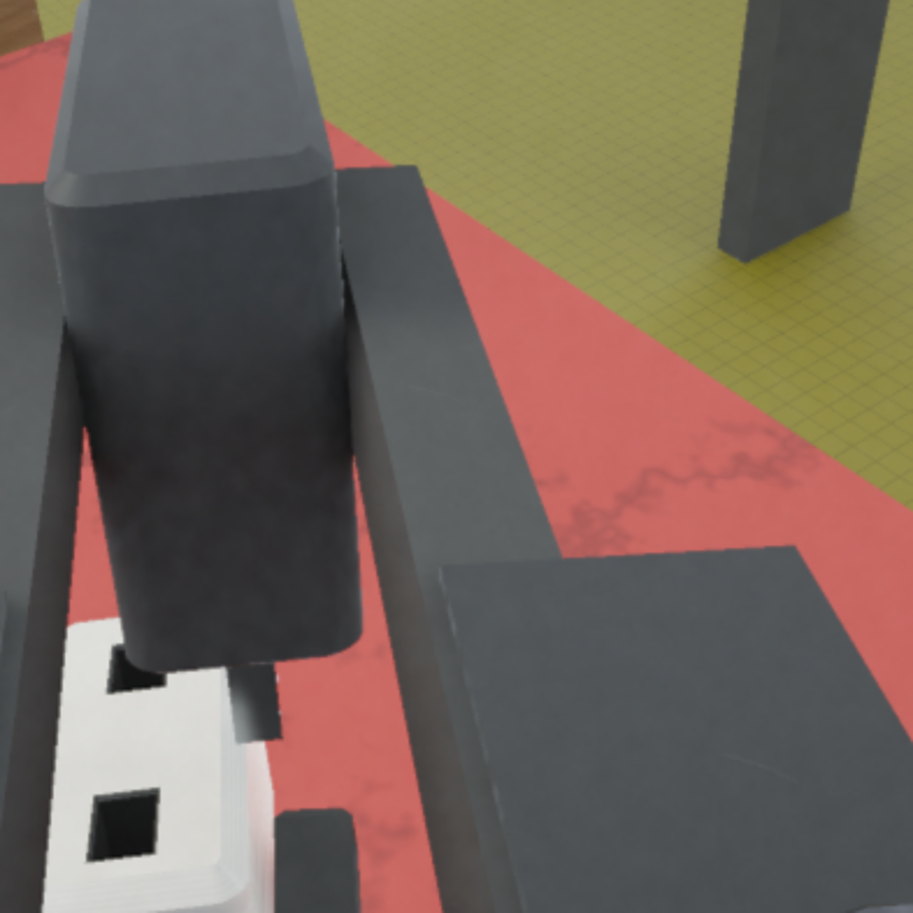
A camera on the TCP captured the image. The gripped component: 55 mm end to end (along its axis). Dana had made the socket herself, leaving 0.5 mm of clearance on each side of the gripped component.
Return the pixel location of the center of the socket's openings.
[131, 738]

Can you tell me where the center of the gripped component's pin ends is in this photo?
[251, 635]

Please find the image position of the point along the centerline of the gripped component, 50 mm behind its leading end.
[191, 122]

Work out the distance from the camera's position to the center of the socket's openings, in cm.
13.5 cm

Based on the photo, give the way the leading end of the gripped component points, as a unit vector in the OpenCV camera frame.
[0.08, 0.85, 0.52]

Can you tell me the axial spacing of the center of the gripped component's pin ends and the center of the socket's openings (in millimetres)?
4.8 mm

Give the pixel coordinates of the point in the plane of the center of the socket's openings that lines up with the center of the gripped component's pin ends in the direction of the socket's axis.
[258, 677]

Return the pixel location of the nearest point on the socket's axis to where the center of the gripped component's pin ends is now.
[122, 695]

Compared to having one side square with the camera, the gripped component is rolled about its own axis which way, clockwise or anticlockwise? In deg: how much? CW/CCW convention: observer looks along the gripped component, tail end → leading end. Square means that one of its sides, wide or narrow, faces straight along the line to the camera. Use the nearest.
Clockwise, 2°

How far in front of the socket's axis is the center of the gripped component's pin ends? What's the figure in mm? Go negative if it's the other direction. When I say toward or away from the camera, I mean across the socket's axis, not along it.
-5.0

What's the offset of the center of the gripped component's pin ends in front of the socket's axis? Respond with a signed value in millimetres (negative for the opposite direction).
-5.0

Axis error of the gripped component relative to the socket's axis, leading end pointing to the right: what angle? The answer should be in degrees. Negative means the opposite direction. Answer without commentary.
-2

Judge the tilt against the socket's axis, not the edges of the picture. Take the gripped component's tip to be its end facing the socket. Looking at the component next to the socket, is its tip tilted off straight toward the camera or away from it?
Its tip is tilted off away from the camera.

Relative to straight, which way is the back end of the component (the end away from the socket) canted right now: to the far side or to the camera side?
Camera side

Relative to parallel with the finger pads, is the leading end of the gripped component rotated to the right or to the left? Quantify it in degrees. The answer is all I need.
Right, 3°

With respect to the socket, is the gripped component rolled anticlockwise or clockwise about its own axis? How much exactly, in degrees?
Anticlockwise, 1°

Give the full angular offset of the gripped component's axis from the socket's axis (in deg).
6°
